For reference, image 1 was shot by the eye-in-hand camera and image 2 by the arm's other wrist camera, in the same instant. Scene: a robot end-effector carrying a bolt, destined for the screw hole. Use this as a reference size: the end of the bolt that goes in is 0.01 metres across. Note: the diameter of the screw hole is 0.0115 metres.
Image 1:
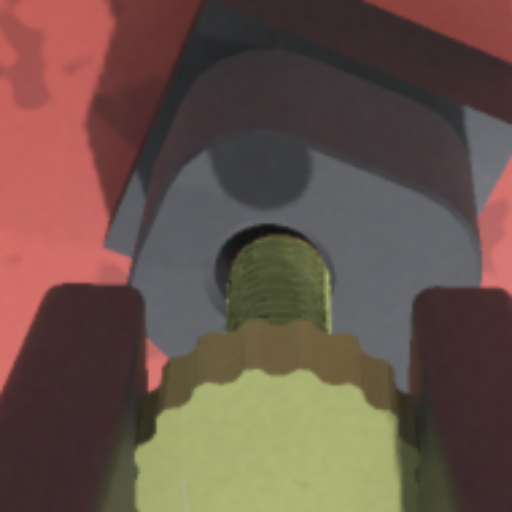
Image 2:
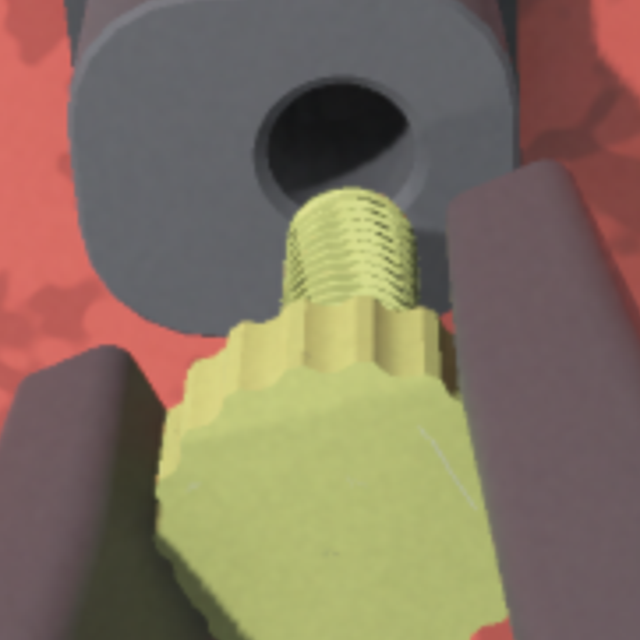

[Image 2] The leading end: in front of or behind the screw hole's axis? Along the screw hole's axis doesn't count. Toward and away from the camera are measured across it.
Behind

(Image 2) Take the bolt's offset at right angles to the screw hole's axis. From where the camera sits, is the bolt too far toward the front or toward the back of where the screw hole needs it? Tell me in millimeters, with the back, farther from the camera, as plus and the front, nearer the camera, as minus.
+4.1 mm

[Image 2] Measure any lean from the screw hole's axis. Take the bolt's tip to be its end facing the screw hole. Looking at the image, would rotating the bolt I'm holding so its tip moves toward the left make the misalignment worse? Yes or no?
No

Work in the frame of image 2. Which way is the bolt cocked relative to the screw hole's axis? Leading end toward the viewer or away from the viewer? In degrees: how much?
Toward, 2 deg

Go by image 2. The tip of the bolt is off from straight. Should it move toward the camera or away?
away
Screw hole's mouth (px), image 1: [269, 277]
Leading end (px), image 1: [278, 277]
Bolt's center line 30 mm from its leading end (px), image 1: [277, 448]
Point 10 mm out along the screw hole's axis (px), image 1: [264, 327]
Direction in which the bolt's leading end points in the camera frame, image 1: [0.00, -0.49, 0.87]
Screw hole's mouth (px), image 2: [341, 156]
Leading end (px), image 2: [351, 243]
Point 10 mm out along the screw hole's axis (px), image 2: [344, 213]
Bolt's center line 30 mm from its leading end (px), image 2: [349, 466]
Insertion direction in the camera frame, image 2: [-0.03, -0.46, 0.89]
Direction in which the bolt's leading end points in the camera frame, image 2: [0.00, -0.49, 0.87]
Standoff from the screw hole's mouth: 6.8 mm
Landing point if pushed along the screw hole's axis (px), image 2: [349, 204]
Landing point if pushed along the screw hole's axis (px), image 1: [281, 244]
